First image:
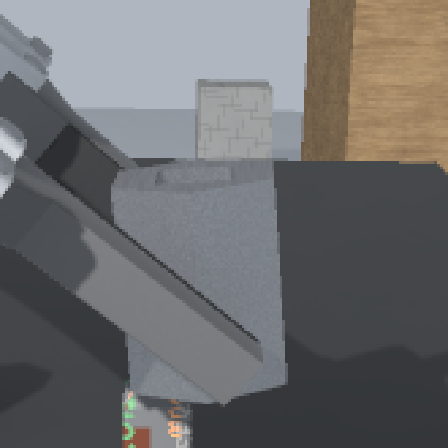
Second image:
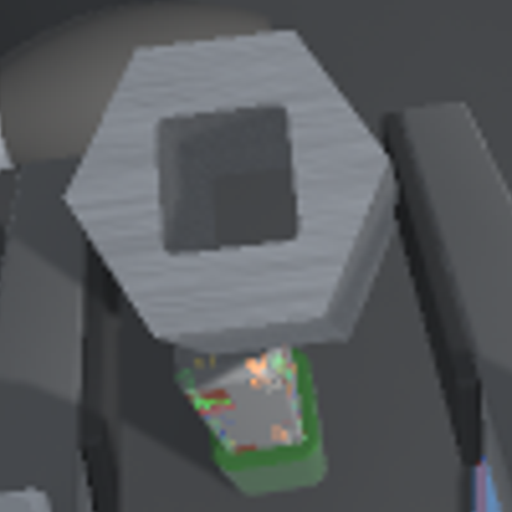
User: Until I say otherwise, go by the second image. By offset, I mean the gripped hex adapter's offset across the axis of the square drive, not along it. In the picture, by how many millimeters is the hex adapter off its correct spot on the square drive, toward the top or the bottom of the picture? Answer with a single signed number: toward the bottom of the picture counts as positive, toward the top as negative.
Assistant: -10.3 mm

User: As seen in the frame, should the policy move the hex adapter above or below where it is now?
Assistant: Below

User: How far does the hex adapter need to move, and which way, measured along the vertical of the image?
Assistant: 10.3 mm toward the bottom

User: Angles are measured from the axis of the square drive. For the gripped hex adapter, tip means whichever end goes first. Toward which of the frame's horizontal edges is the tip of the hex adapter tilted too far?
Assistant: Toward the top edge

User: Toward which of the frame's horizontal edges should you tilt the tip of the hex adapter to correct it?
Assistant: Toward the bottom edge

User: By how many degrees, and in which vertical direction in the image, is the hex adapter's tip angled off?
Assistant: 6° up

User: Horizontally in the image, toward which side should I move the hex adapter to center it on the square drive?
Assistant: The left.

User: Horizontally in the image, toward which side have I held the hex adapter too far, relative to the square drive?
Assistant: The right.

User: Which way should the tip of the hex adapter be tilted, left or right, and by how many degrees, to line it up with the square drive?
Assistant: Left, 4 degrees

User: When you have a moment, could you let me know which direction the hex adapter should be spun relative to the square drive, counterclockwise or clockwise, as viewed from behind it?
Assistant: Counterclockwise

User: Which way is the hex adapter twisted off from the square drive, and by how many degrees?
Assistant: Clockwise, 3°
